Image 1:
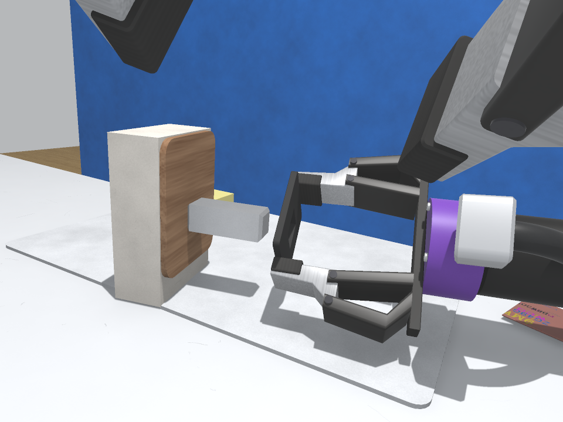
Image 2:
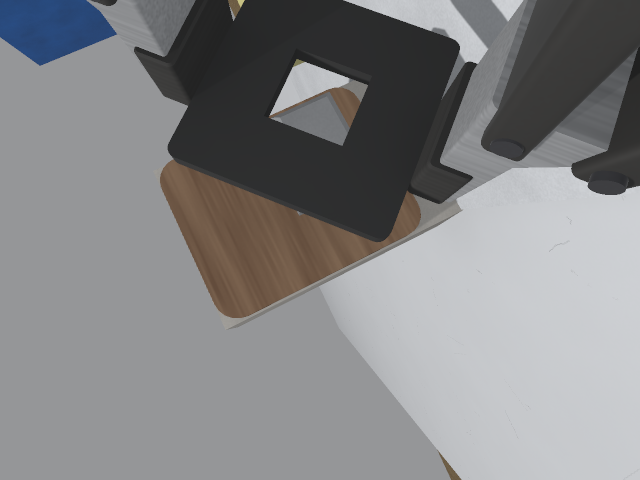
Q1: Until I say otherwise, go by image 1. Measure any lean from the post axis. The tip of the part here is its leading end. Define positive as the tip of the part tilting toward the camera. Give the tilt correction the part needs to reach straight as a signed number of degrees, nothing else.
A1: -2

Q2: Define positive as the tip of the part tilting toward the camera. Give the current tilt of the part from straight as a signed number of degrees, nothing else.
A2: 2

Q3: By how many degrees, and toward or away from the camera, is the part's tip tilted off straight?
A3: 2 degrees, toward the camera.
